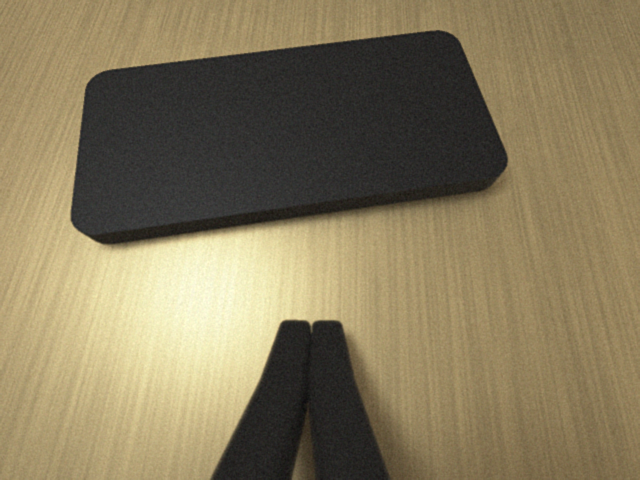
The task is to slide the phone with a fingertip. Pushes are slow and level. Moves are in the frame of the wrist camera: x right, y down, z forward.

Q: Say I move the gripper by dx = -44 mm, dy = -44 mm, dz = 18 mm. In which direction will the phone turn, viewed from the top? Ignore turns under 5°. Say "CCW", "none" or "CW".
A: CW
